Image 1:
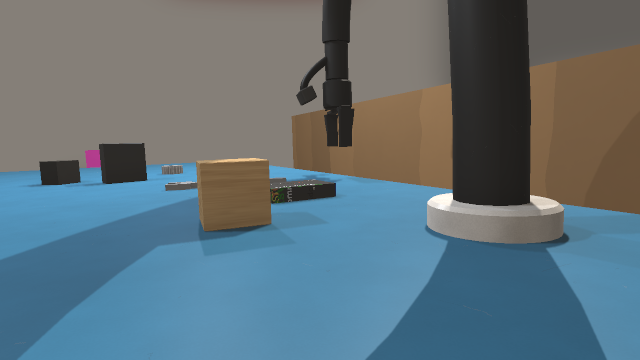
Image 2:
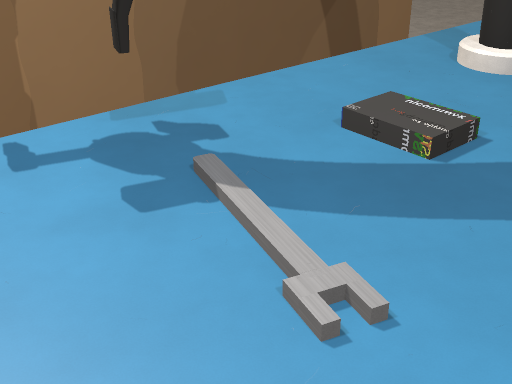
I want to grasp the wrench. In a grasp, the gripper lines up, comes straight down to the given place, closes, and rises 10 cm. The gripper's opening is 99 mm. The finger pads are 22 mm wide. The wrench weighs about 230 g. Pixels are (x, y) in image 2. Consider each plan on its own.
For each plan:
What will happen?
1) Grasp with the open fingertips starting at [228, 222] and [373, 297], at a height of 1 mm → A finger hits the wrench on the way in.
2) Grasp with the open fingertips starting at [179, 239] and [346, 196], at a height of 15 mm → The fingers miss it, and close on air.
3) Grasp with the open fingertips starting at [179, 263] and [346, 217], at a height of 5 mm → It's held firmly, and lifts cleanly.
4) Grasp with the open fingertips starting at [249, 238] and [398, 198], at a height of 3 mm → It's held firmly, and lifts cleanly.
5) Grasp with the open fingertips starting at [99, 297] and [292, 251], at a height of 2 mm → A finger hits the wrench on the way in.
